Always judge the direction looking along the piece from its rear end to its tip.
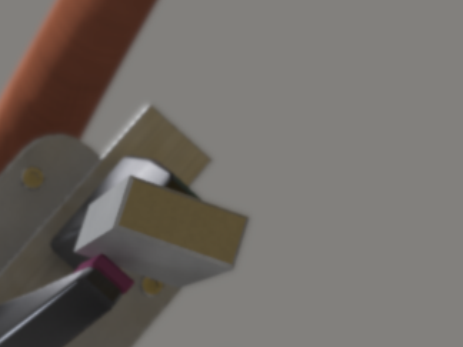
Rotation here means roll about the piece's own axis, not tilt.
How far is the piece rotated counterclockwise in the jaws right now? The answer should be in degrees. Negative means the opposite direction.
-23
